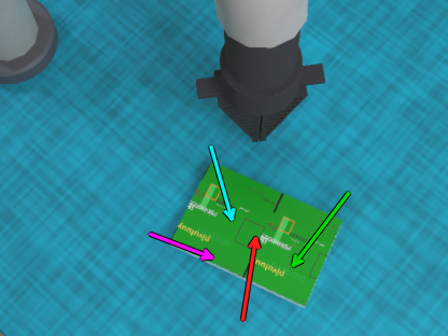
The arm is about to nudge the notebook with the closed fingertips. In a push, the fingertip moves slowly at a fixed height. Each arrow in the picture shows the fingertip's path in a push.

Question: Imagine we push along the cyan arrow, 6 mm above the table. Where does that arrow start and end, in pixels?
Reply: From (211, 146) to (231, 218)

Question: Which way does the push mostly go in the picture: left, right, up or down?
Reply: down

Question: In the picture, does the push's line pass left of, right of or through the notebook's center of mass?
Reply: Left of it

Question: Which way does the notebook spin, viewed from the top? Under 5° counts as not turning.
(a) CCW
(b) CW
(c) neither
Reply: a
